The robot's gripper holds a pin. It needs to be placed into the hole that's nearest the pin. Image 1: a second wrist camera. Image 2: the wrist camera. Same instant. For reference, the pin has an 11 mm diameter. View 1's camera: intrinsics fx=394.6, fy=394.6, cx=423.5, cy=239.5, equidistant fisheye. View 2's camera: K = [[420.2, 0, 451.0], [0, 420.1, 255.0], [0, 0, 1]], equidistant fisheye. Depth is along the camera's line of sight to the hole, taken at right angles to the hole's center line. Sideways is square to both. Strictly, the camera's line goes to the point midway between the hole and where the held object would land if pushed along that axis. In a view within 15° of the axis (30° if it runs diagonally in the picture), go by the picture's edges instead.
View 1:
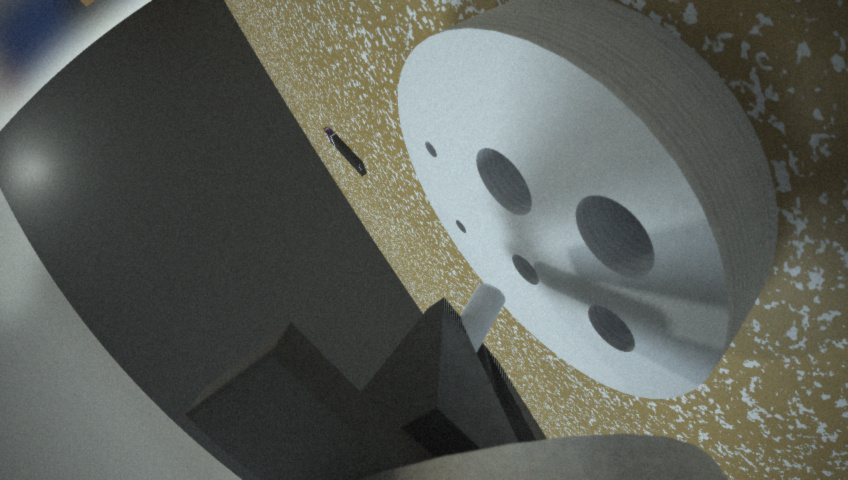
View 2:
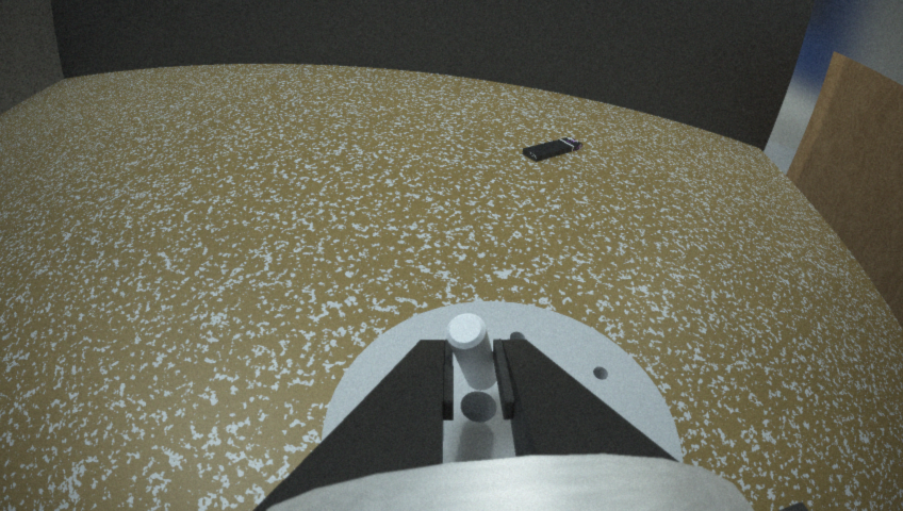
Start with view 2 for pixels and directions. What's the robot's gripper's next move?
Tilt the pin's tail end 13 degrees to the right and 15 degrees further from the camera, pivoting on its tip. Shift the pin 2 mm to the right and 4 mm nearer to the camera. Then guide it straight in.

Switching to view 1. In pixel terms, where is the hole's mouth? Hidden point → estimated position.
(525, 269)

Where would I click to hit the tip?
(493, 290)

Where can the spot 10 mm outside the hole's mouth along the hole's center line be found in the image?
(503, 288)

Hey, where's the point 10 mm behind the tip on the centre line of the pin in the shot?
(478, 315)

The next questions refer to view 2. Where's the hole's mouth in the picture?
(478, 406)

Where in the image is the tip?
(482, 376)

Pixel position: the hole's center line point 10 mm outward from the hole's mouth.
(482, 391)

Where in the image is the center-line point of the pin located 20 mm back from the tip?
(473, 351)

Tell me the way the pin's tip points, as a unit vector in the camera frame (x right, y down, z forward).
[0.20, 0.62, 0.76]

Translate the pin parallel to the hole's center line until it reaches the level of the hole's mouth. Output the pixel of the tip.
(477, 395)

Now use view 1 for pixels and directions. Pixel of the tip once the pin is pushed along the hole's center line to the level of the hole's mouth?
(518, 269)
